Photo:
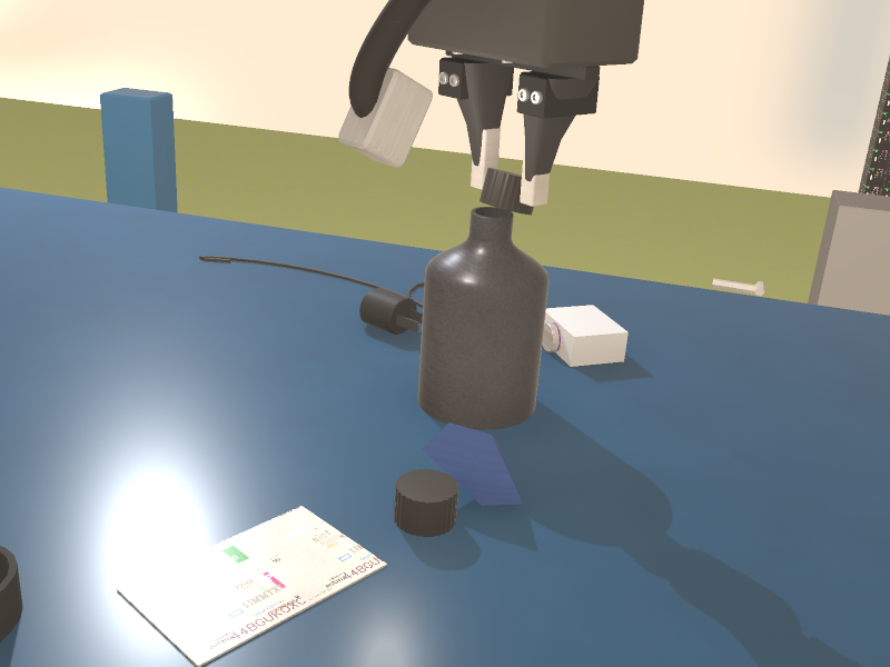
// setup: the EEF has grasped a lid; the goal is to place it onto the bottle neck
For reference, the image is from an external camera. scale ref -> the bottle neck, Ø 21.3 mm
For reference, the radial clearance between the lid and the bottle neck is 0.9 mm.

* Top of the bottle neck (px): x=492, y=212
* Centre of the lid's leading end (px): x=505, y=207
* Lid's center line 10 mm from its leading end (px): x=510, y=187
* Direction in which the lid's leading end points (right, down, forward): [-0.25, 0.95, 0.20]
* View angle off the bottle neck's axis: 74 degrees
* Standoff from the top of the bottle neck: 3.6 mm
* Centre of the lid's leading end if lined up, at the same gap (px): x=492, y=205
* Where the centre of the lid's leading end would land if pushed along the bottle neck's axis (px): x=504, y=214

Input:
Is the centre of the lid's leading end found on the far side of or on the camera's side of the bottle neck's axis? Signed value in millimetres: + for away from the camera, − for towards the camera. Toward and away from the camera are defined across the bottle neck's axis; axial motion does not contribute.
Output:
-2.8

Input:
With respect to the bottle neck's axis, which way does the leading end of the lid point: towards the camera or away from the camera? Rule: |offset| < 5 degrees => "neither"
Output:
Towards

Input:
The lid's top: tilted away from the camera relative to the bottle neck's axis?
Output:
Yes

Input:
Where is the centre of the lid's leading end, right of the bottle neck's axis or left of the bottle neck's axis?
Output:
Right

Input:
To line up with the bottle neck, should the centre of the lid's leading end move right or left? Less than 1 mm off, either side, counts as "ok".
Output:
Left

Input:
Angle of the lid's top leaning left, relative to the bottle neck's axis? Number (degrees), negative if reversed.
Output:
-10
